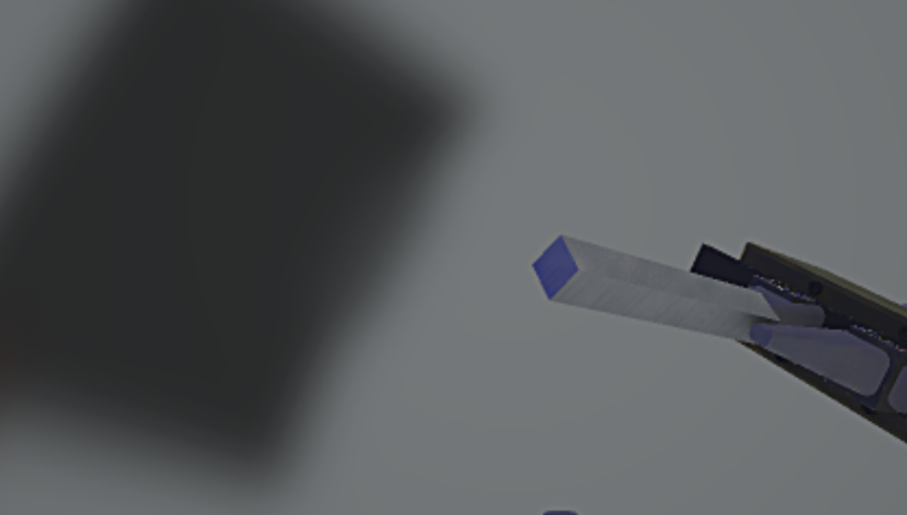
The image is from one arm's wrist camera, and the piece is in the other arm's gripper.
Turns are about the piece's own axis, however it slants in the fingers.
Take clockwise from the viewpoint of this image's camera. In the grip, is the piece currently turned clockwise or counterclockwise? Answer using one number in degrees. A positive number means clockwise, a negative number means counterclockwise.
26
